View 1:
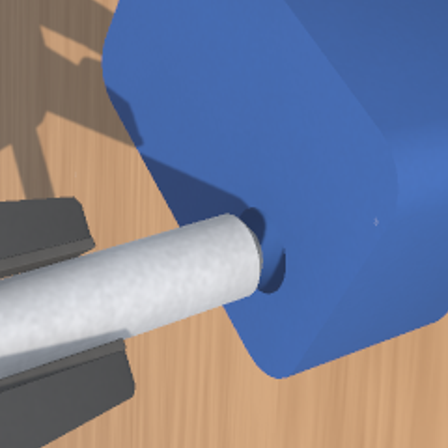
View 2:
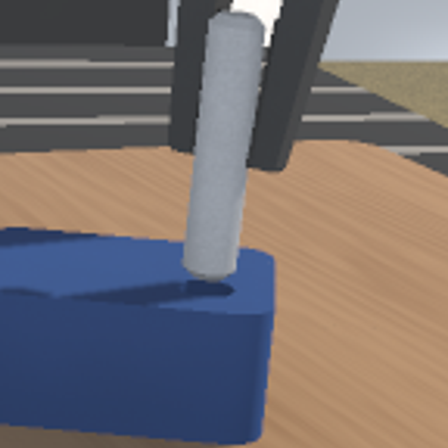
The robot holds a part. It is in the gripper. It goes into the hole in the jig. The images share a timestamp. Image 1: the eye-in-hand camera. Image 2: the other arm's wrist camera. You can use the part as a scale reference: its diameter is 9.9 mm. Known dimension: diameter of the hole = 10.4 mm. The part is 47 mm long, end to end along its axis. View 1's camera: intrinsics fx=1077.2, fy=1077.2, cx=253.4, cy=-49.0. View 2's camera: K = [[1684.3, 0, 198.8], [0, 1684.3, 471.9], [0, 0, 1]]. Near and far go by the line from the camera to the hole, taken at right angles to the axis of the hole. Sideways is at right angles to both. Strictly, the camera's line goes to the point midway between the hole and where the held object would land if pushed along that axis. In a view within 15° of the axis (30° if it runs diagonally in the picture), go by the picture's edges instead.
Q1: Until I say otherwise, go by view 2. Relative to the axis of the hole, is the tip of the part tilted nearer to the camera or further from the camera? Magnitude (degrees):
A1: Further, 1 degree
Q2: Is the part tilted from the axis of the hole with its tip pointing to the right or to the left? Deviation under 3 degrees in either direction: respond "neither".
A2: neither
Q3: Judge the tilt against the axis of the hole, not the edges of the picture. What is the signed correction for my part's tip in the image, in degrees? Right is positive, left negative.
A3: 2°
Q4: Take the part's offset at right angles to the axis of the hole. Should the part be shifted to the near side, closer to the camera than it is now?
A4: Yes
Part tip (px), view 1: (246, 251)
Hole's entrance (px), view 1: (260, 250)
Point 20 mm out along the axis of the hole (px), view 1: (114, 291)
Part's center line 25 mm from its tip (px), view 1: (57, 312)
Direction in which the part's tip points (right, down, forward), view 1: [0.80, -0.09, 0.59]
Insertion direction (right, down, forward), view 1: [0.81, -0.07, 0.58]
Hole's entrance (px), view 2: (206, 288)
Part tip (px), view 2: (207, 275)
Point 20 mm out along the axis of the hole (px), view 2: (215, 182)
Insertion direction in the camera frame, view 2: [-0.08, 0.91, 0.41]
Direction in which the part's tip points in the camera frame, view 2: [-0.11, 0.90, 0.42]
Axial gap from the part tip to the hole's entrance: 2 mm
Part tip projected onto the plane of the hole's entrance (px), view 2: (206, 287)
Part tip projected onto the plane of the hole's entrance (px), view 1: (262, 247)
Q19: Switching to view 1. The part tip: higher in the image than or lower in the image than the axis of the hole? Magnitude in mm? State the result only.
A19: 0 mm
